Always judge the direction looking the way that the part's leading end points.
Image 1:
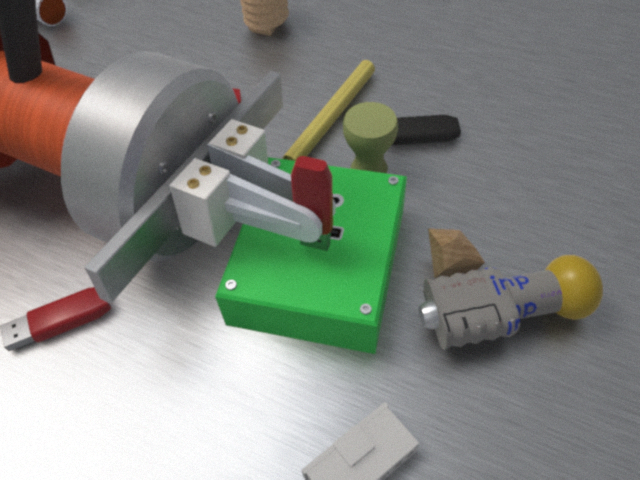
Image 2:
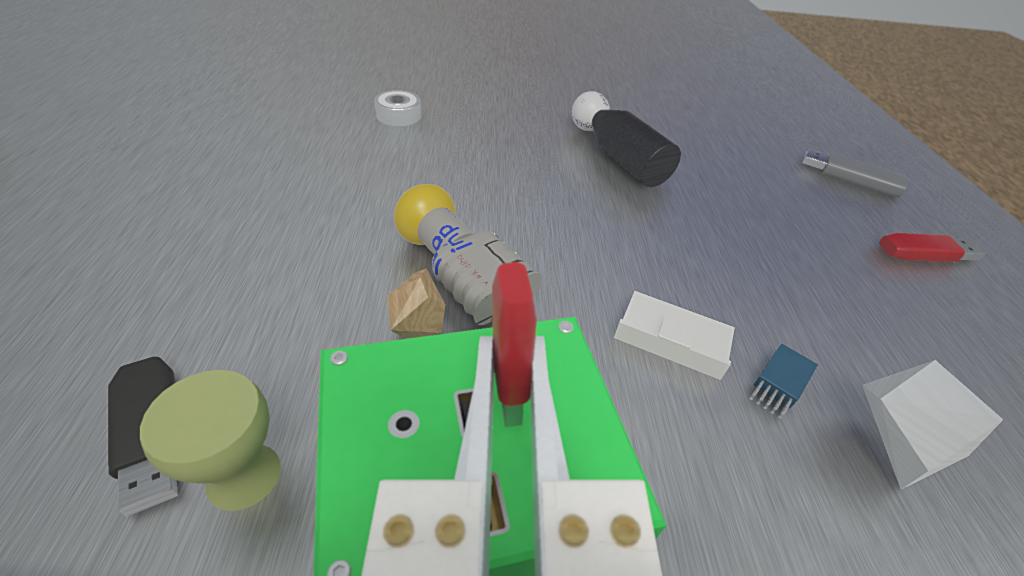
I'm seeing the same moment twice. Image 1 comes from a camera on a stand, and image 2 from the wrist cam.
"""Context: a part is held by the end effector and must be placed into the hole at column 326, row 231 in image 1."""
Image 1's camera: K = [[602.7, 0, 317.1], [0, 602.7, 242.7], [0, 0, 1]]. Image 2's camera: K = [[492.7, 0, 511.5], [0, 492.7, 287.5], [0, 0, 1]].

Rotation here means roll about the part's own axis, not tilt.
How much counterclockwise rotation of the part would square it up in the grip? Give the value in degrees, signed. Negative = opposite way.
-9
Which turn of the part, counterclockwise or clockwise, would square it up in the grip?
clockwise
